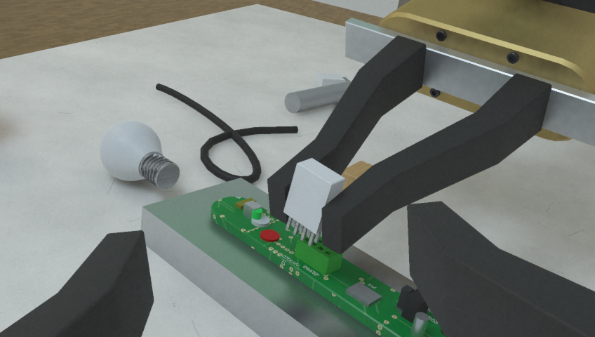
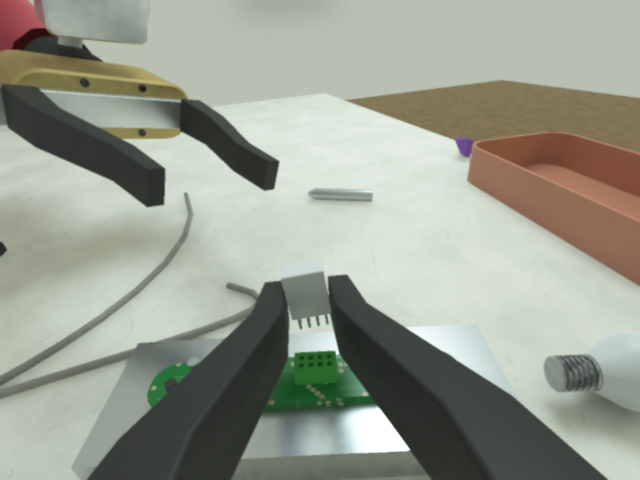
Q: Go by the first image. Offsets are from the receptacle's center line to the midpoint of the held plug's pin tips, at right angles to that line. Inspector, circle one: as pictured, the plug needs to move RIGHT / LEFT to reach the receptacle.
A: Right
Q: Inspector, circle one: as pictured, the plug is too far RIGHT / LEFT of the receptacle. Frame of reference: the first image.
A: Left
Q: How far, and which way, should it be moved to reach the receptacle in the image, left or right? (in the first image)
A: 7.3 mm right
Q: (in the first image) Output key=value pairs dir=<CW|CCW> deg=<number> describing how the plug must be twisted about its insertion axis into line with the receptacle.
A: dir=CW deg=4
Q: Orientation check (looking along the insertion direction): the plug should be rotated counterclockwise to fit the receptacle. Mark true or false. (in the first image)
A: False
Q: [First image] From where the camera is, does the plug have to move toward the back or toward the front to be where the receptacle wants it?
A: back
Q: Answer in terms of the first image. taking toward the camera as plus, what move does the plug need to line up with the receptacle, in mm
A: -9.7 mm
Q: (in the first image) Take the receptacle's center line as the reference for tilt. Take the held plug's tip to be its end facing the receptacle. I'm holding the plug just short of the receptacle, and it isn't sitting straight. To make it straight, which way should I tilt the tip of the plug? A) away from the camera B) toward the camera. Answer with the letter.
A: B
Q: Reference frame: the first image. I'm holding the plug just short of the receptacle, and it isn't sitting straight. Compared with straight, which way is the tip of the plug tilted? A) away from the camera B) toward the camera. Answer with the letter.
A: A
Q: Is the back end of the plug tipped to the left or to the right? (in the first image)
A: right
